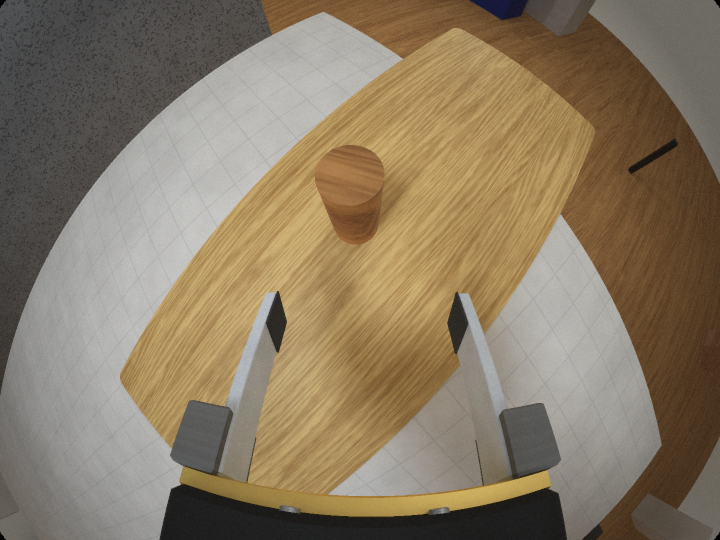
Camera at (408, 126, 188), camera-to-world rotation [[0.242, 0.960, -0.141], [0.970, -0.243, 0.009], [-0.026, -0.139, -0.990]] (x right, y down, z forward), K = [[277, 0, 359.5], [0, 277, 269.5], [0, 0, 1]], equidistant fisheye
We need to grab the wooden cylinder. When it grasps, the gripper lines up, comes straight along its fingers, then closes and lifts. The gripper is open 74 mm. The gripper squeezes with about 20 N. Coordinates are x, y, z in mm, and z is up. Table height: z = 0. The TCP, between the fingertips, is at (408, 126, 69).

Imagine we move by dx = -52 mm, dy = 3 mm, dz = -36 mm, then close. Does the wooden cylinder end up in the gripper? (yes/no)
yes

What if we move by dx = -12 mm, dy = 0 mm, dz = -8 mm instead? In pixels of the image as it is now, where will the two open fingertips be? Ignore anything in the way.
(283, 283) and (439, 283)

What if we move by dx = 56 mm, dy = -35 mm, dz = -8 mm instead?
(253, 426) and (400, 435)

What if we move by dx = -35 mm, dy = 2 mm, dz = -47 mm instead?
(297, 252) and (416, 253)

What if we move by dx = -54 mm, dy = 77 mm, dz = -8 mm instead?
(413, 167) and (534, 178)
